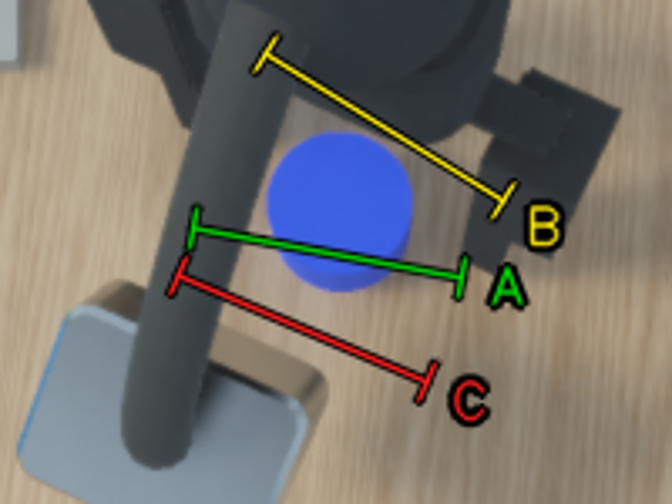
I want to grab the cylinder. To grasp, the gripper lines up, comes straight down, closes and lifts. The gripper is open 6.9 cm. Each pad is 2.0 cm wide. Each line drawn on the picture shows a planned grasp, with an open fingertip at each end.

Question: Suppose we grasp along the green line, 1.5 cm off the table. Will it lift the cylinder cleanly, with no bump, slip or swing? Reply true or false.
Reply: true
